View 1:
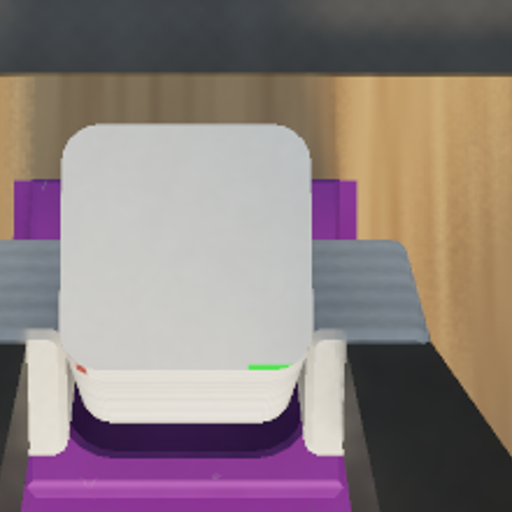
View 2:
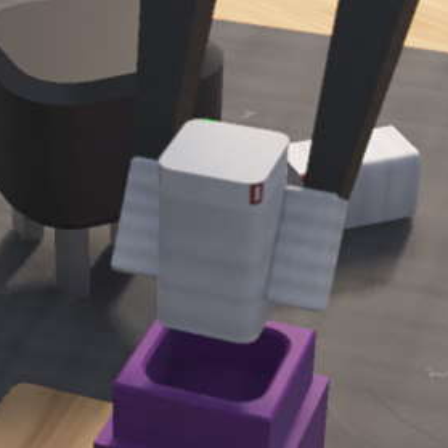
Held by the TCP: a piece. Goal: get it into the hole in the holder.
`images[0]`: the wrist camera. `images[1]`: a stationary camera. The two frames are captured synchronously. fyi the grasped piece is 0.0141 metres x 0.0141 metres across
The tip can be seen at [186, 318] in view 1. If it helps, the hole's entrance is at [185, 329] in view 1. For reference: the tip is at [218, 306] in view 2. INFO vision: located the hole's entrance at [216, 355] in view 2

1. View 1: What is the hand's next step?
It's lined up and straight, so slide it straight in.
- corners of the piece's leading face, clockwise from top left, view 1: [82, 216], [289, 216], [291, 422], [80, 422]
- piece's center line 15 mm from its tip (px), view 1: [186, 276]
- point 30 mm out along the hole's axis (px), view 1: [184, 245]
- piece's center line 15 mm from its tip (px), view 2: [222, 212]
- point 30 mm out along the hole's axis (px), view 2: [223, 166]
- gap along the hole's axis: 7.8 mm
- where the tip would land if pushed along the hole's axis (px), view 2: [217, 353]
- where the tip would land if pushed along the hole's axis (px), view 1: [186, 336]
